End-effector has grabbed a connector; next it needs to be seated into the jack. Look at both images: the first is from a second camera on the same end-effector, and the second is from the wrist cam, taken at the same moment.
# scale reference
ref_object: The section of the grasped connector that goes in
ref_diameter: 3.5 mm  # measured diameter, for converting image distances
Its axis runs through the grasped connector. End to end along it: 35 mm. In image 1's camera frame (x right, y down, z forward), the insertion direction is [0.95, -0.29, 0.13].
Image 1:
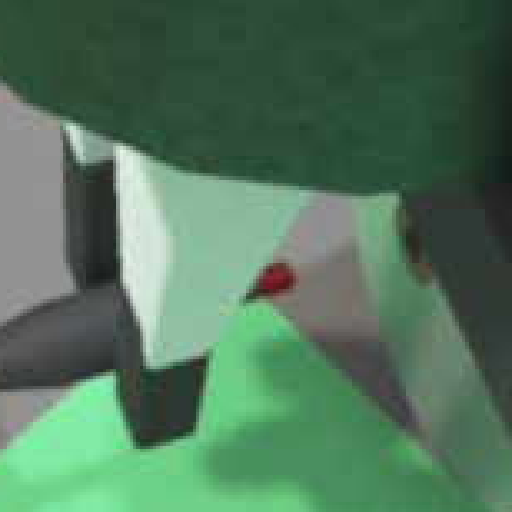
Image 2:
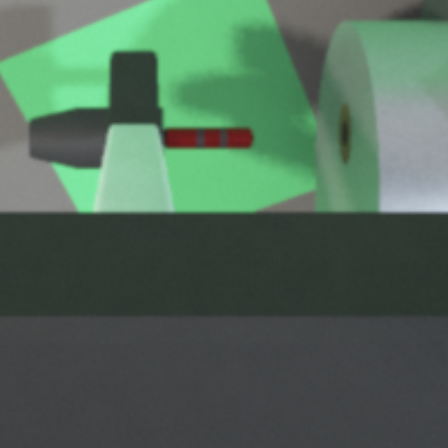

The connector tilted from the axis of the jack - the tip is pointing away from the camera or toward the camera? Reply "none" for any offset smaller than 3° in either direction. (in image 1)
none

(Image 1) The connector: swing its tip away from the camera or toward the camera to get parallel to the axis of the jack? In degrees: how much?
0.0°
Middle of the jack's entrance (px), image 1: (413, 243)
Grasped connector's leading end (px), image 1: (291, 273)
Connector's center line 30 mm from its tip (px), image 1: (30, 352)
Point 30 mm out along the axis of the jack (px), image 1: (159, 319)
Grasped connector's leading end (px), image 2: (252, 138)
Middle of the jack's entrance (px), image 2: (345, 133)
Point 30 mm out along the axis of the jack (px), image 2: (154, 133)
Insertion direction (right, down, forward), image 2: [1.00, 0.00, 0.00]
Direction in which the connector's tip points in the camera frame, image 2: [1.00, 0.00, 0.00]
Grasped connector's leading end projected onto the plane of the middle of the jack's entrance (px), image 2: (346, 138)
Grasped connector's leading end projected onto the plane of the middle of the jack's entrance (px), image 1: (415, 236)
